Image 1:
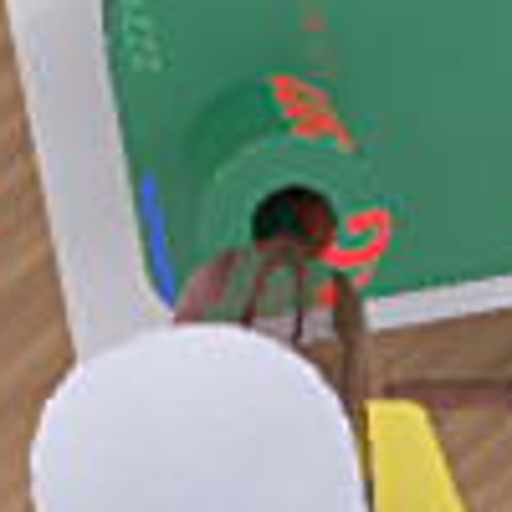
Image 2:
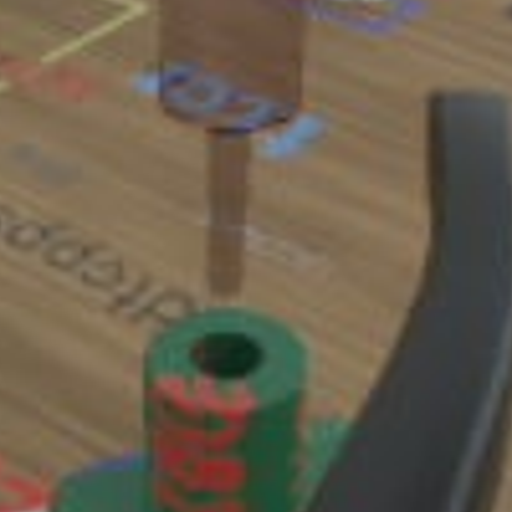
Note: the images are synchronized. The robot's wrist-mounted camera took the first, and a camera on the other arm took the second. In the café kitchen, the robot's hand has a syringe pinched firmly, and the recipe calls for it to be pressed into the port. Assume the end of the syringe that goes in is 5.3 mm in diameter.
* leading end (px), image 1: (286, 253)
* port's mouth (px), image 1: (293, 226)
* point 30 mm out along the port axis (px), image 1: (336, 336)
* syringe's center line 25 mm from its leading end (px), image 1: (269, 338)
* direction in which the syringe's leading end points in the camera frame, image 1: [0.07, -0.23, 0.97]
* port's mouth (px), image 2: (226, 355)
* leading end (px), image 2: (223, 290)
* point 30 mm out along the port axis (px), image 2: (229, 143)
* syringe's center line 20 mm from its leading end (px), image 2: (228, 135)
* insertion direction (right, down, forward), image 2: [0.00, 0.92, 0.39]
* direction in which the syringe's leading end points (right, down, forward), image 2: [-0.03, 0.98, 0.22]
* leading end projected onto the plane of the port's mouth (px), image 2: (222, 345)
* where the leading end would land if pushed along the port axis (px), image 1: (276, 227)
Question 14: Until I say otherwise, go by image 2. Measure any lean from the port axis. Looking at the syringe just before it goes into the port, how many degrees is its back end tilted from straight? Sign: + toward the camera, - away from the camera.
-10°
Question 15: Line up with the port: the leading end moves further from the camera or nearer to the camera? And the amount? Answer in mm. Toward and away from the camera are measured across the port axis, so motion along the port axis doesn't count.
1.8 mm nearer
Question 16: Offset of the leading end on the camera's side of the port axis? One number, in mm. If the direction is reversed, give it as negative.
-1.8
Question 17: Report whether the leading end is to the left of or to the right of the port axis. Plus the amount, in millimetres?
0.4 mm left
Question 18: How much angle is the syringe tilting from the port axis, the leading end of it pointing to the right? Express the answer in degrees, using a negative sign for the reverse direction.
-1
